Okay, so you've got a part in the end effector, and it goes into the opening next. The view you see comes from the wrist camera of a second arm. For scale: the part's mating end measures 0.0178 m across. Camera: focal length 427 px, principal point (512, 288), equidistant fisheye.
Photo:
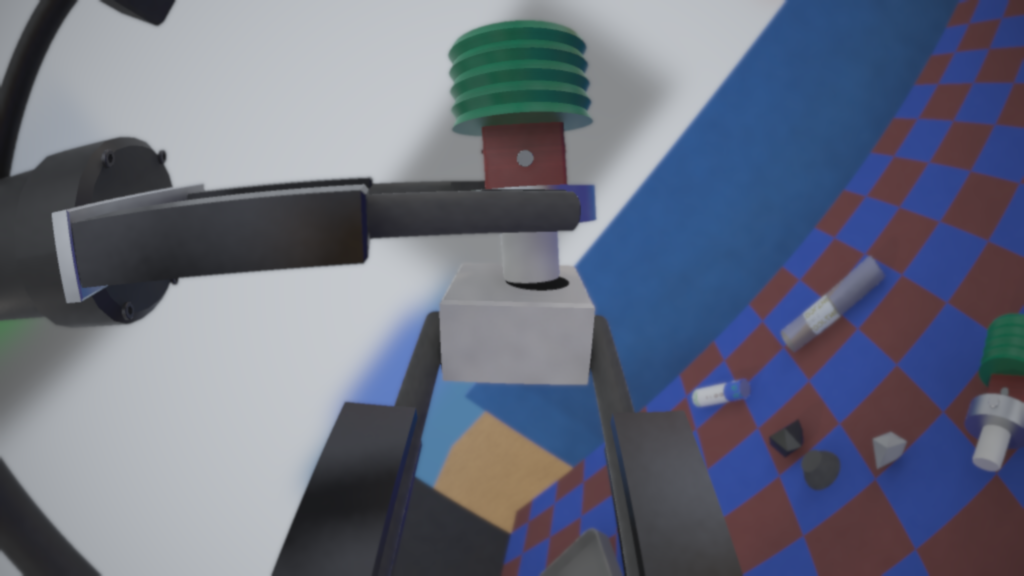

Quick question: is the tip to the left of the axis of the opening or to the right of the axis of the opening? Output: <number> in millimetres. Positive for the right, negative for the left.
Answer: -1.9
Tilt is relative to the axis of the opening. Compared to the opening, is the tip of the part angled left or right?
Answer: Right.
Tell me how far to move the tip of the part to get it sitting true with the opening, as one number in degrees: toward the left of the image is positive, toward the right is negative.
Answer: 5°
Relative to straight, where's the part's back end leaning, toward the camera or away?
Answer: It's leaning away from the camera.
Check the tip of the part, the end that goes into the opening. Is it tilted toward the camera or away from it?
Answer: Toward the camera
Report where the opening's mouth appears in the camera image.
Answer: (537, 281)
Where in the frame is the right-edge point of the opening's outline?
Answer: (569, 282)
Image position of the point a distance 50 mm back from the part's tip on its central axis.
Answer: (522, 118)
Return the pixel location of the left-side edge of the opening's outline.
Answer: (505, 280)
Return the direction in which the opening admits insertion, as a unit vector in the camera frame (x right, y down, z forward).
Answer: [-0.02, 0.96, 0.29]
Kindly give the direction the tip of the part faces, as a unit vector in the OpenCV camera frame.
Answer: [0.06, 0.98, 0.21]
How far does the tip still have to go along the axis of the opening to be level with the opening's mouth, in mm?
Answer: 1.2 mm
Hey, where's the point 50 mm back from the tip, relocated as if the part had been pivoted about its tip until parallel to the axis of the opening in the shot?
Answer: (536, 115)
